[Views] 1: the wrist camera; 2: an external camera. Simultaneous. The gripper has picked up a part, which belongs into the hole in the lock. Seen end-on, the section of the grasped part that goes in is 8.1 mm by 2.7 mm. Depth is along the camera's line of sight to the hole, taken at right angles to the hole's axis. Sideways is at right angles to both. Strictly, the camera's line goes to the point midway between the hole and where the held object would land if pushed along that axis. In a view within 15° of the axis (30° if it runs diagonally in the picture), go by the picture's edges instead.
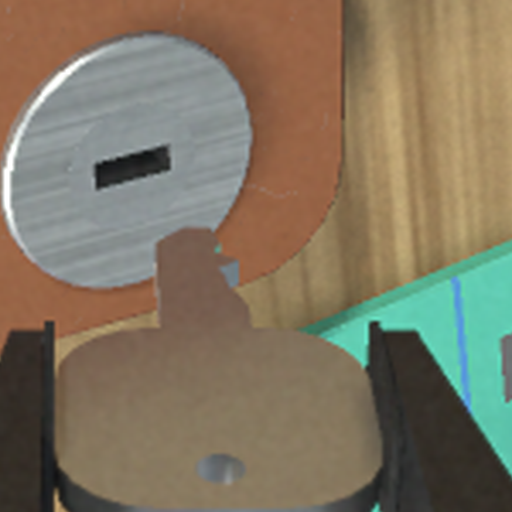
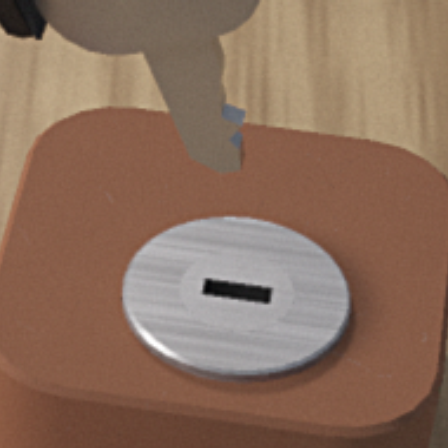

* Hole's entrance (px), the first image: [132, 166]
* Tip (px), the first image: [196, 239]
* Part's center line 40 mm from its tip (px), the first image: [219, 487]
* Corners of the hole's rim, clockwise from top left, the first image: [93, 163], [169, 143], [170, 170], [95, 190]
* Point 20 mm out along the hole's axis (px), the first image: [224, 253]
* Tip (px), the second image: [233, 164]
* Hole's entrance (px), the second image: [237, 291]
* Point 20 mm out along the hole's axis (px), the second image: [251, 164]
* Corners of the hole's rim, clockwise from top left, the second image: [204, 278], [273, 287], [270, 304], [201, 294]
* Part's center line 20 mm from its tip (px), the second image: [172, 27]
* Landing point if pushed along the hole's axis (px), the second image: [221, 281]
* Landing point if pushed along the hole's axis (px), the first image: [112, 159]
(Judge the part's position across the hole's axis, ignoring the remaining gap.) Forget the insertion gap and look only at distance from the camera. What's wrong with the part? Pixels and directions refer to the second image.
Too far from the camera.
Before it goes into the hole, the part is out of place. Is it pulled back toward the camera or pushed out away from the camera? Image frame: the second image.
Pushed out
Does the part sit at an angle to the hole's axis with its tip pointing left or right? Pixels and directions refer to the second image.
Right
